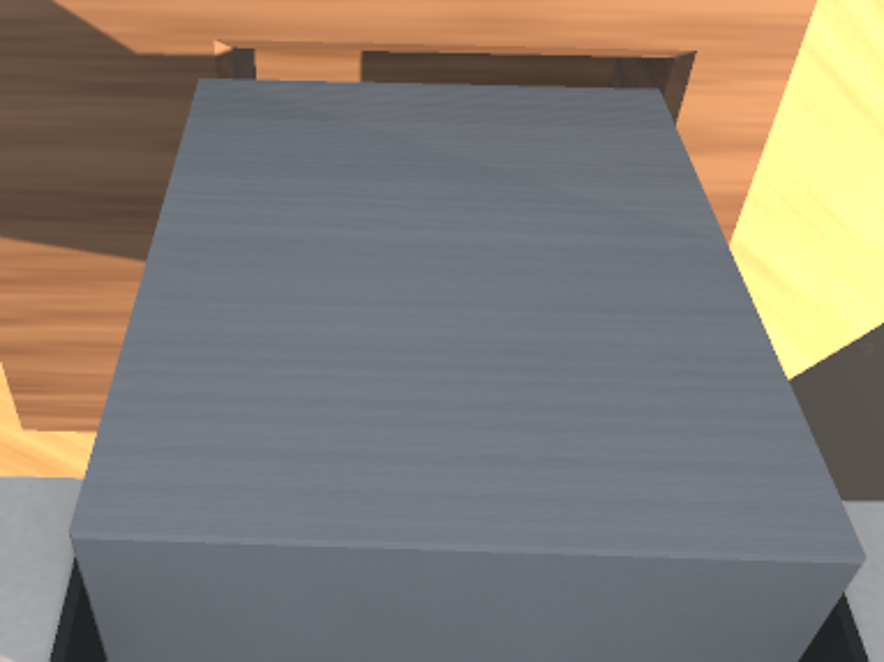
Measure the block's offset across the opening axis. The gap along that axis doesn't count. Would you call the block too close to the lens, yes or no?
Yes

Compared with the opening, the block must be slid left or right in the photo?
Right
